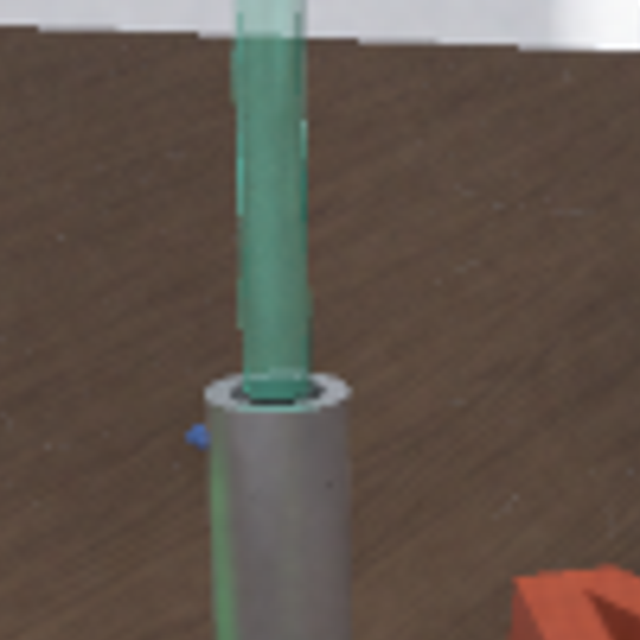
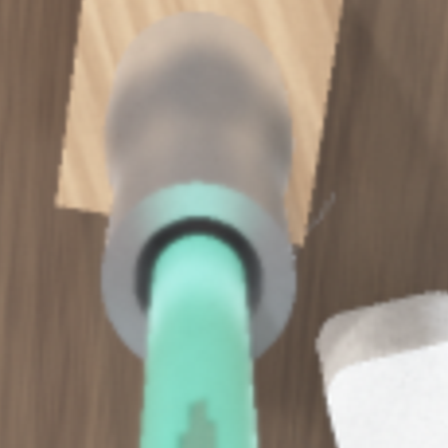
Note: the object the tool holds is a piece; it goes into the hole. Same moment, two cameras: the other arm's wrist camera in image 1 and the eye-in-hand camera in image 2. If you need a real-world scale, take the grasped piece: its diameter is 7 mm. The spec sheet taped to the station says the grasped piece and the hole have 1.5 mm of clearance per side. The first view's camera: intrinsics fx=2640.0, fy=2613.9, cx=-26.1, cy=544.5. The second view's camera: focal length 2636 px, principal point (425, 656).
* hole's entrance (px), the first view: (277, 391)
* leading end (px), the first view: (276, 390)
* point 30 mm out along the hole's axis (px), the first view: (270, 108)
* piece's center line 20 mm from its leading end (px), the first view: (272, 203)
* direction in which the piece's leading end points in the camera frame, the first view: [0.06, 0.94, 0.34]
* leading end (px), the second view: (198, 281)
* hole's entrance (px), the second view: (198, 281)
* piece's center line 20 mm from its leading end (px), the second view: (198, 342)
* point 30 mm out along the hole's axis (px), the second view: (198, 377)
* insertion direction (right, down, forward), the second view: [-0.08, -0.34, 0.94]
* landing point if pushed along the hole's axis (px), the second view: (198, 281)
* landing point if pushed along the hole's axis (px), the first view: (277, 391)
